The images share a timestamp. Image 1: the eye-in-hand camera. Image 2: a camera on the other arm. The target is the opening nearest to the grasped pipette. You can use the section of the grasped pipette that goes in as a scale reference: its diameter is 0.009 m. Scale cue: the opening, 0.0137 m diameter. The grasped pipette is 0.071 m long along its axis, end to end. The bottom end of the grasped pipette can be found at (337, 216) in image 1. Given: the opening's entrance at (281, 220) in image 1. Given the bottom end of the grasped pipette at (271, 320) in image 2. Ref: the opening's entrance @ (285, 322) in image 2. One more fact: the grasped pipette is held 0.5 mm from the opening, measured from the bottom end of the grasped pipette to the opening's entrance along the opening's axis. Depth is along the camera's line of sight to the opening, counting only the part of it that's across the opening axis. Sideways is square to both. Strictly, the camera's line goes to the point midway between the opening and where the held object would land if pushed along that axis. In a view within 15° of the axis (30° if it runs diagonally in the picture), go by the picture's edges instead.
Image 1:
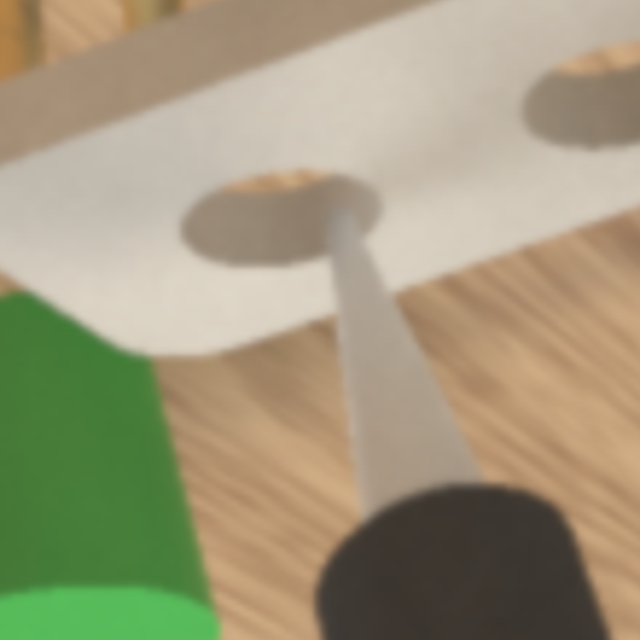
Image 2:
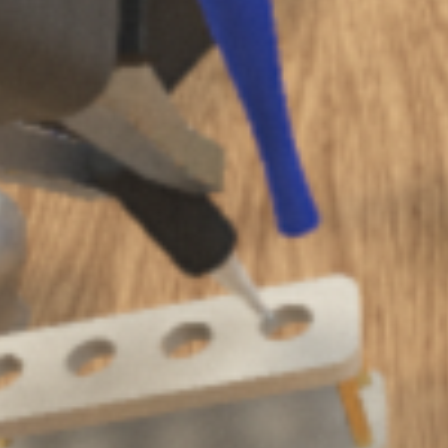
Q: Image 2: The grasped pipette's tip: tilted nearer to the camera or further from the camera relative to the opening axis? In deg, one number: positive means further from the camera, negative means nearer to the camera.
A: +12
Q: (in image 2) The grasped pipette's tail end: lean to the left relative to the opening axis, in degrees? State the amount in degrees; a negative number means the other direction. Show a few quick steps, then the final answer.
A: Tip at (271, 320)
50 mm back along its center line: (166, 201)
If it were straight, that would be at (216, 147)
The difference has a component of 62.5 px to the left
At about 4.55 px/mm, that's 62.5 / 4.55 = 13.7 mm
Its tail end leans asin(13.7 / 50) = 16° that way, so its tip points to the right
Answer: +16
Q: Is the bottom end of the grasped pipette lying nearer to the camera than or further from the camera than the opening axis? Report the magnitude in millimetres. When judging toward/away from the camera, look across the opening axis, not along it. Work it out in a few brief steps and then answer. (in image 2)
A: Image 2: tip at (271, 320), opening at (285, 322)
Image 1: tip at (337, 216), opening at (281, 220)
Let g be the gap along the axis, d the offset away from image 2's camera, and s the offset to the right in image 2
s ≈ -3.2 mm
In image 2 it looks 1.6 mm out along the axis: 0.79 g + 0.61 d = 1.6
In image 1 it looks 3.7 mm across the axis (right is positive): 0.61 d - 0.8 s = 3.7
Solving: g = 0.6 mm, d = 1.9 mm
Answer: 1.9 mm further
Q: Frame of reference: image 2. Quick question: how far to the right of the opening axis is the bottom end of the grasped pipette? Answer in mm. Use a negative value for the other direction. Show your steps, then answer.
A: Tip at (271, 320), opening at (285, 322)
Gap along the axis ≈ 0.5 mm
Pushed straight in, it lands at (271, 321)
Its miss has a component of 13.0 px to the left
Scale that way ≈ 4.13 px/mm
Offset = 13.0 / 4.13 = 3.1 mm
Answer: -3.1
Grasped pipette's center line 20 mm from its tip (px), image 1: (401, 429)
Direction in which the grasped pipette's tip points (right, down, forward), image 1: [-0.27, -0.60, 0.76]
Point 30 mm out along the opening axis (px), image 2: (254, 222)
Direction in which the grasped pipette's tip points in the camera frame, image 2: [0.29, 0.53, 0.79]
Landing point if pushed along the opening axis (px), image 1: (336, 210)
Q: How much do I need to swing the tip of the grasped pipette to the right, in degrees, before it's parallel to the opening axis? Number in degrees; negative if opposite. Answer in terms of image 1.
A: +6
